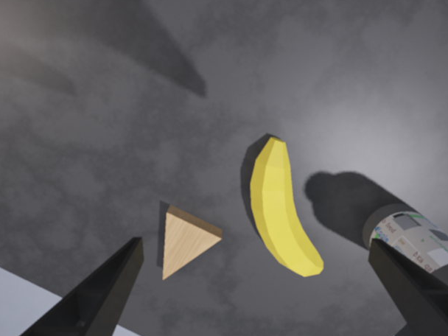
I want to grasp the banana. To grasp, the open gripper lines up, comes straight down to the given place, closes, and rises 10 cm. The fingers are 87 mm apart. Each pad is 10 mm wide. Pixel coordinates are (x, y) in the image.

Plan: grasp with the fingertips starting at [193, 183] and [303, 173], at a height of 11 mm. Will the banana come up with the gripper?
Yes.
